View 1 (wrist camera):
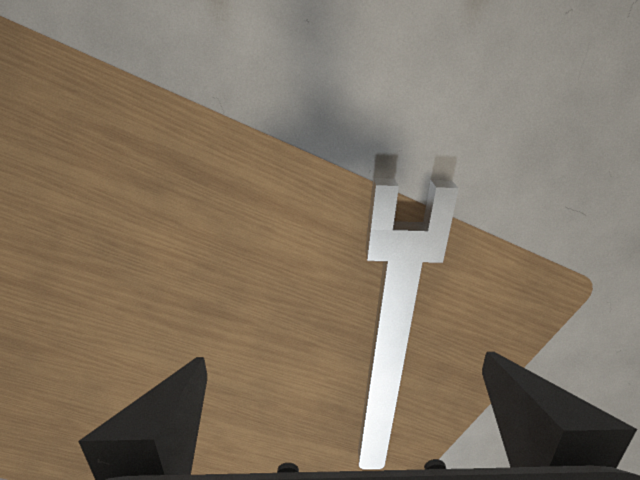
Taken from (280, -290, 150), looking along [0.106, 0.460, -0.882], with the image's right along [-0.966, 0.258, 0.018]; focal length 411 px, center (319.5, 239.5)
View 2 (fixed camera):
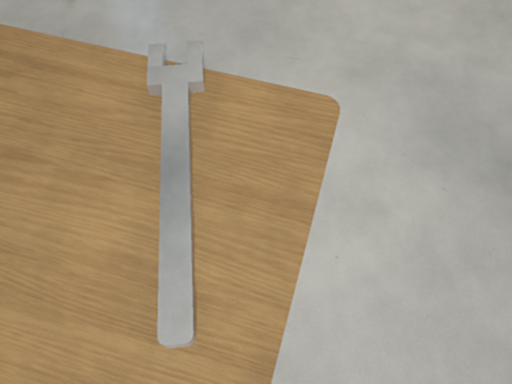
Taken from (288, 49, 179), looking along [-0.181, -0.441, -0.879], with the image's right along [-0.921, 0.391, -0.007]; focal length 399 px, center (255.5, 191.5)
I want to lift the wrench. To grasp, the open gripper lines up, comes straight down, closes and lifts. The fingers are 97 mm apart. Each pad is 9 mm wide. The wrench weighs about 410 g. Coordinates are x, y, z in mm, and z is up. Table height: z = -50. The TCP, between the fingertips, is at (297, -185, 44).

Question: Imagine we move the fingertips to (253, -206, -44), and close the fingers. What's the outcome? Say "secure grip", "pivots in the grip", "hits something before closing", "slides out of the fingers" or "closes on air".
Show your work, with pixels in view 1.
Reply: Open fingertips: (311, 189) and (503, 186)
Their height above the table: 6 mm
Way in: clear.
The fingers overlap it by 5 mm from their tips.
Width at the pads: 40 mm
Once gripped, the pads press on it head-on.
Weight: about 410 g
Center of mass: (390, 338), 99 mm horizontally from the middle of where it's gripped
That's more twist than the pads can resist.
Answer: pivots in the grip
